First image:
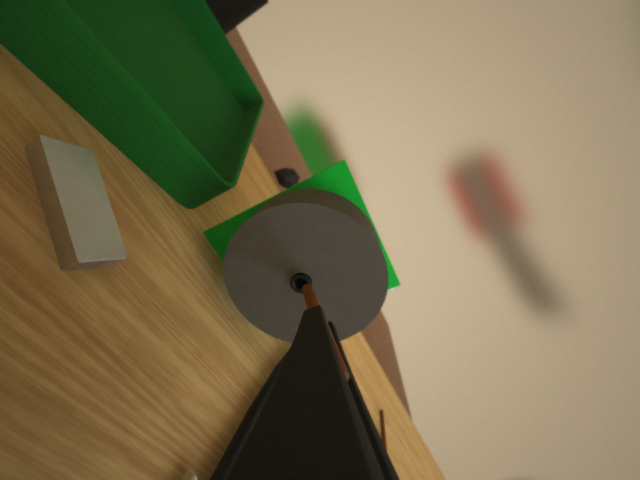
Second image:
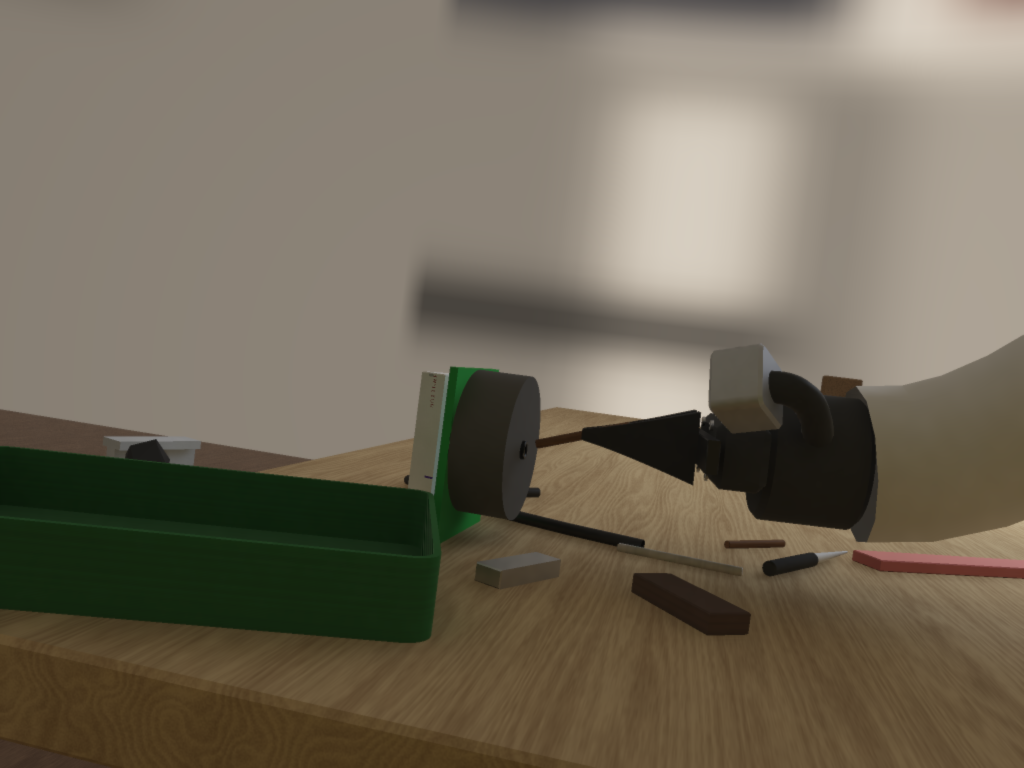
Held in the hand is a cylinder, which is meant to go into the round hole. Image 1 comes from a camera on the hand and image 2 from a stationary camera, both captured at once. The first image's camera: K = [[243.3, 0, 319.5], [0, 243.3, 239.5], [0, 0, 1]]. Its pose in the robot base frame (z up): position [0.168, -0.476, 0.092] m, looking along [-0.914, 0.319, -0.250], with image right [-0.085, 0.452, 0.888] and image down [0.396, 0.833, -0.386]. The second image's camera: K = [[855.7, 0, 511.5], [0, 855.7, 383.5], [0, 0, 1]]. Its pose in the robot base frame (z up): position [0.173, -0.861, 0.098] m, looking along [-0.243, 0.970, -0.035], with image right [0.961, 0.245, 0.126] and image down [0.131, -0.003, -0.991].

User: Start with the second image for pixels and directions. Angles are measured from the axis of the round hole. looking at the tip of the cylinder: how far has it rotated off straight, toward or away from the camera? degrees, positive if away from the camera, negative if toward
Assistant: +3.0°
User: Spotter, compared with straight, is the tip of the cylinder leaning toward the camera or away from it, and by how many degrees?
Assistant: Away from the camera, 3.0°
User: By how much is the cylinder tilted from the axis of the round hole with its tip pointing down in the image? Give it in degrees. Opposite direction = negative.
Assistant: 19.0
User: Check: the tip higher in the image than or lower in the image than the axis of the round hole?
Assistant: Higher
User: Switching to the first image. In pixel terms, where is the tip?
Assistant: [307, 288]
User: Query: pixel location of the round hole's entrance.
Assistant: [300, 284]
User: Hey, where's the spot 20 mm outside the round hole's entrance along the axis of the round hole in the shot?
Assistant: [292, 314]
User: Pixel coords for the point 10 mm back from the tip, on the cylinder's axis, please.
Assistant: [311, 299]
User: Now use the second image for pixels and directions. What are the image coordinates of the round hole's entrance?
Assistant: [525, 450]
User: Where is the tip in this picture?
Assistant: [536, 444]
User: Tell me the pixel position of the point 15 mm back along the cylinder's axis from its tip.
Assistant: [564, 438]
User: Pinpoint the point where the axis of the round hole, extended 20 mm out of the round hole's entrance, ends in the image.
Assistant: [563, 456]
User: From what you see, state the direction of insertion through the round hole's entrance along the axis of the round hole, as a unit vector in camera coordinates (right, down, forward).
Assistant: [-0.96, -0.13, 0.24]
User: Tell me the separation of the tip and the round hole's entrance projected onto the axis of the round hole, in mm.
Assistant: 5.0 mm
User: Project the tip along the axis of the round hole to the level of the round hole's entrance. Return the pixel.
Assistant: [527, 442]
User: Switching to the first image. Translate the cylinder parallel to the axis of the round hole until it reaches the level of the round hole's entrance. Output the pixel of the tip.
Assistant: [308, 282]
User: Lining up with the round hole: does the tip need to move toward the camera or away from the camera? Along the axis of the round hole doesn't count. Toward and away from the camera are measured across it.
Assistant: Away
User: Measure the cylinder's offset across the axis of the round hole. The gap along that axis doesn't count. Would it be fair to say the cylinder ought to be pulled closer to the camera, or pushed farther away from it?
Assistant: pushed
